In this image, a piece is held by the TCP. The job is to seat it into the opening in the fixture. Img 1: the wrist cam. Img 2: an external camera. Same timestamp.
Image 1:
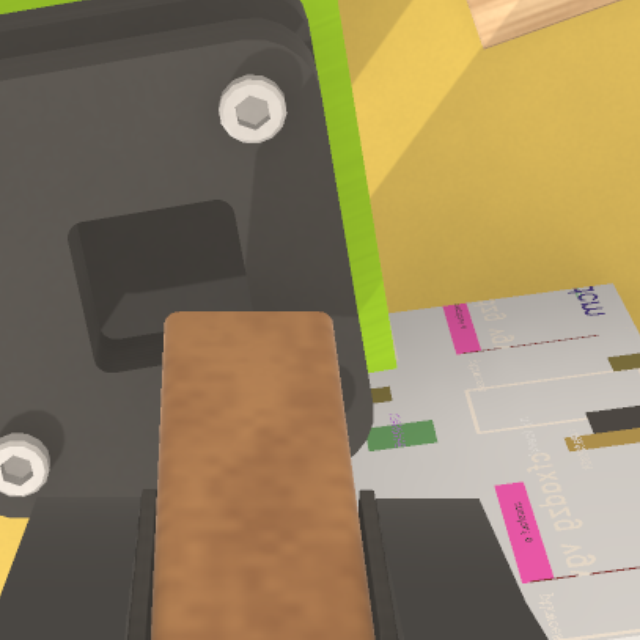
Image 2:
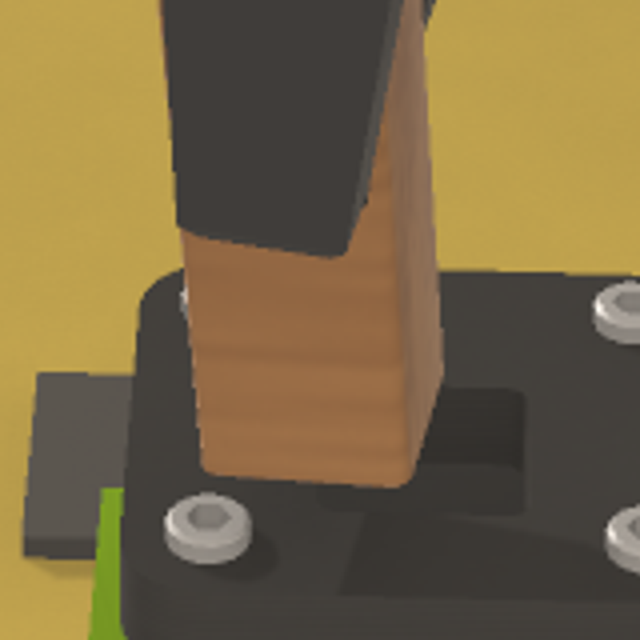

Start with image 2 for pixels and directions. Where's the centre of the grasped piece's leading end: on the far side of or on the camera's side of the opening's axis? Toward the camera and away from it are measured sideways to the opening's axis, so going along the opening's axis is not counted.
camera's side
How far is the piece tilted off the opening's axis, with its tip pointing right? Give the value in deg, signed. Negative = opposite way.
5.0
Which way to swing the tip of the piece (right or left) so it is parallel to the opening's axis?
left
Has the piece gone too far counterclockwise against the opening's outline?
No
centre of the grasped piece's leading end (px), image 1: (247, 381)
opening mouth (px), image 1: (163, 287)
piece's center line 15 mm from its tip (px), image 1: (252, 496)
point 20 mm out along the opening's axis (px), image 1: (153, 405)
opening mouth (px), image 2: (423, 448)
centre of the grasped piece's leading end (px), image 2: (325, 422)
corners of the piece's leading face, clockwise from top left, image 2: (244, 355), (446, 368), (409, 492), (199, 478)
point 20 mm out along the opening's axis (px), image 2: (435, 190)
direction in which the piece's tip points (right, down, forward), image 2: [0.01, 0.82, 0.57]
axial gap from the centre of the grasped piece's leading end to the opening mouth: 6.2 mm
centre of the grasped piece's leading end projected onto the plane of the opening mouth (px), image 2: (322, 501)
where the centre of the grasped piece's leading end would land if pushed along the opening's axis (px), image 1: (246, 346)
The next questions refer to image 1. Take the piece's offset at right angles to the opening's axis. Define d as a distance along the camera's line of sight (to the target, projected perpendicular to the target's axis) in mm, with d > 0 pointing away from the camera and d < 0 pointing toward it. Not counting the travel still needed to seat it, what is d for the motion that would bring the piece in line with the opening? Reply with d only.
-5.1
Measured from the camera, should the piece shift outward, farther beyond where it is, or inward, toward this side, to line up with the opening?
Inward
